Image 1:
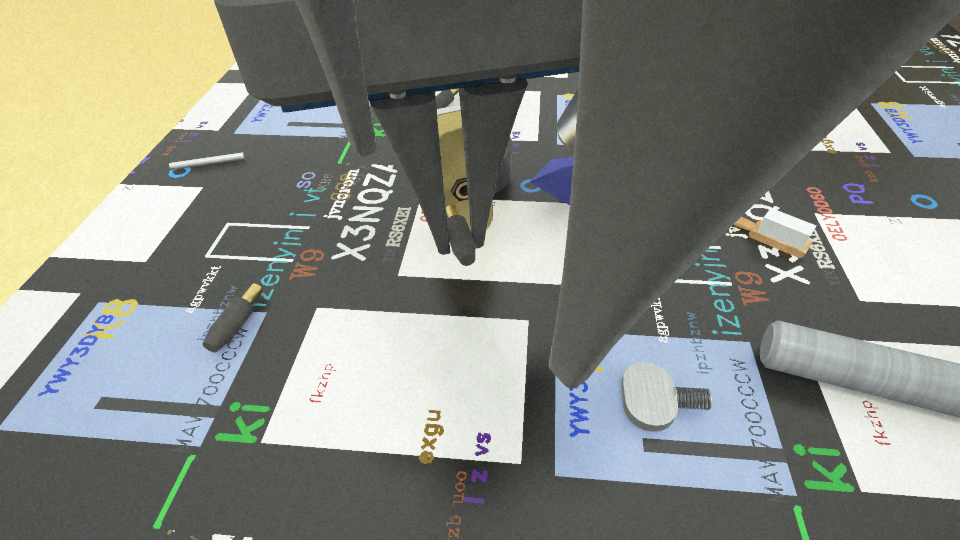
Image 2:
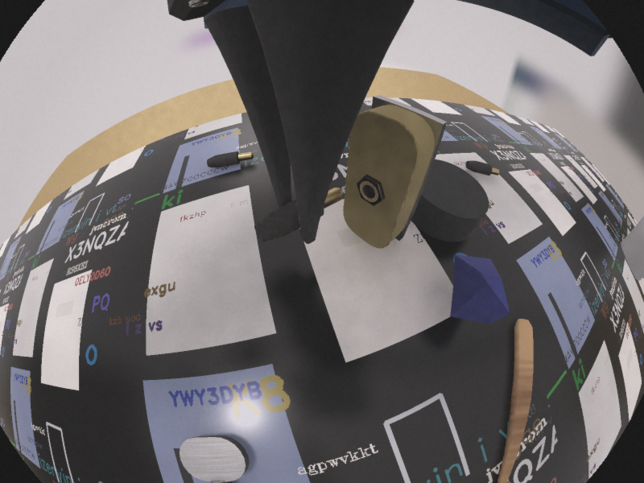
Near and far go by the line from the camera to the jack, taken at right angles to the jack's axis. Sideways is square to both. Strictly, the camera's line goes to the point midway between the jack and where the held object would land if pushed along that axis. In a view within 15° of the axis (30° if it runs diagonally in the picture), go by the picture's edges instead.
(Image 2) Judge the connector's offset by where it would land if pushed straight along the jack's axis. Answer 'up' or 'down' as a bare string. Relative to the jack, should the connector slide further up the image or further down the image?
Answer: down
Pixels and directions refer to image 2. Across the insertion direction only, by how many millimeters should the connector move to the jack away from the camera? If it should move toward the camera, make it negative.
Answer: -7.6 mm
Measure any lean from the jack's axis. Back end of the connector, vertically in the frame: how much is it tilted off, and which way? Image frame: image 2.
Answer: 7°, up
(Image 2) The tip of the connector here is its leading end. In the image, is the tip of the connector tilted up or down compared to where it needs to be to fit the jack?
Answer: down
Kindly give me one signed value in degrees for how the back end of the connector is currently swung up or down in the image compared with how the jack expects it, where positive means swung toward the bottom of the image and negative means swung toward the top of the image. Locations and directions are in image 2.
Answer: -7°
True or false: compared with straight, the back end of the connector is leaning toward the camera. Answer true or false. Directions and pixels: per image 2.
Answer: false
